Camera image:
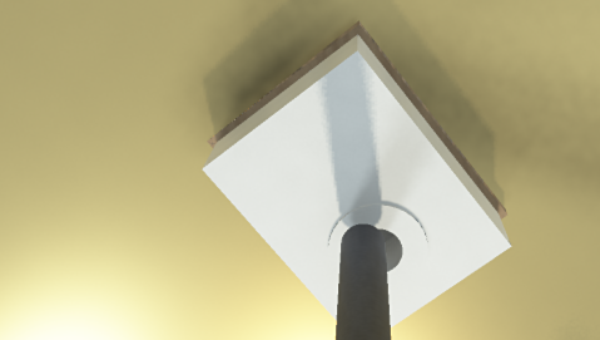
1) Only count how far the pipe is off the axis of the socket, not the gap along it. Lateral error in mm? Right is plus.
-3.8 mm
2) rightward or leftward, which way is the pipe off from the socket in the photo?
leftward
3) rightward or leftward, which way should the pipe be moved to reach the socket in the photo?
rightward
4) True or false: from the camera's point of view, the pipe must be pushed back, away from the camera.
True
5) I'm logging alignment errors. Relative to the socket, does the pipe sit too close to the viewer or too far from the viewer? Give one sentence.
It sits too close to the viewer.
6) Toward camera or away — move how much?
5.8 mm away from the camera.
